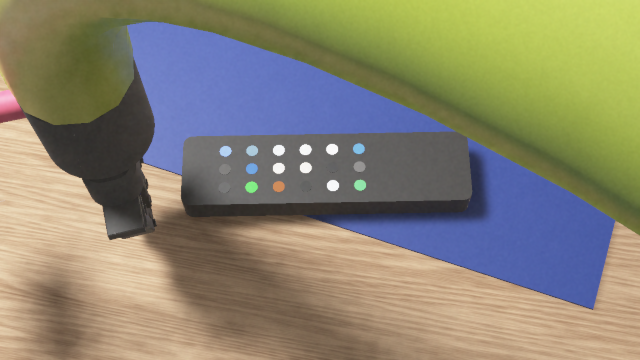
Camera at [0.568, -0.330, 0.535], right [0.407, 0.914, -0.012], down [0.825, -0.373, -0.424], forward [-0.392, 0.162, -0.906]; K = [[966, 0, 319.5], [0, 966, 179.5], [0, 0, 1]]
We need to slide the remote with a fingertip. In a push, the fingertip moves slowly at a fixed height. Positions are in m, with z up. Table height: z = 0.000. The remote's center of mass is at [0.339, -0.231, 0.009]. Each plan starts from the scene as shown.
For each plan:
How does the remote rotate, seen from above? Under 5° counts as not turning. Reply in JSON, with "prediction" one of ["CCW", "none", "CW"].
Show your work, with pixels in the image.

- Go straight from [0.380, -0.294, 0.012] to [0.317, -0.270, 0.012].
Center of mass: [325, 174]
Path: [255, 271] to [252, 166]
Looking along the push, its line passes 0.044 m left of the center of mass.
Pushing on the left turns it clockwise.
Answer: {"prediction": "CW"}

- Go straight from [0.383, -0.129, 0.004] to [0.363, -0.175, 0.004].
Center of mass: [325, 174]
Path: [509, 174] to [427, 176]
The line of the push goes through the center of mass.
That leaves almost no lever to turn it.
Answer: {"prediction": "none"}

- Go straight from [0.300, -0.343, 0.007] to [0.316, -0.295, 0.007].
Center of mass: [325, 174]
Path: [131, 191] to [215, 184]
Looking along the push, its line passes 0.001 m left of the center of mass.
That leaves almost no lever to turn it.
Answer: {"prediction": "none"}

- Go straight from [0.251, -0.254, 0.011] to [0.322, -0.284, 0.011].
Center of mass: [325, 174]
Path: [236, 71] to [234, 182]
Looking along the push, its line passes 0.055 m right of the center of mass.
Pushing on the right turns it counterclockwise.
Answer: {"prediction": "CCW"}

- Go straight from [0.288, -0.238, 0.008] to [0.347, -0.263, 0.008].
Center of mass: [325, 174]
Path: [283, 111] to [283, 206]
Looking along the push, its line passes 0.026 m right of the center of mass.
Pushing on the right turns it counterclockwise.
Answer: {"prediction": "CCW"}

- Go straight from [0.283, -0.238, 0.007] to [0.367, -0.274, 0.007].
Center of mass: [325, 174]
Path: [279, 106] to [279, 241]
Looking along the push, its line passes 0.028 m right of the center of mass.
Pushing on the right turns it counterclockwise.
Answer: {"prediction": "CCW"}
